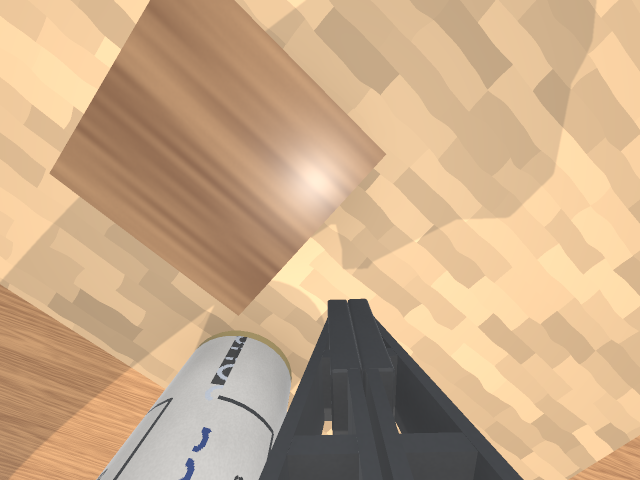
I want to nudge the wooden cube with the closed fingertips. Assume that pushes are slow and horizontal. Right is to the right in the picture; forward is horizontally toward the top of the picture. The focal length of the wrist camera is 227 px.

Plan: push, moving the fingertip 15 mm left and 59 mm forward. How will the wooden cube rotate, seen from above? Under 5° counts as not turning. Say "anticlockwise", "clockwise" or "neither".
anticlockwise

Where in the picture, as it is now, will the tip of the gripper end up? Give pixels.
[303, 155]

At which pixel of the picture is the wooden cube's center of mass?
[251, 171]

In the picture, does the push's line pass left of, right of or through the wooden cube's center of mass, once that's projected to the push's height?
Right of it
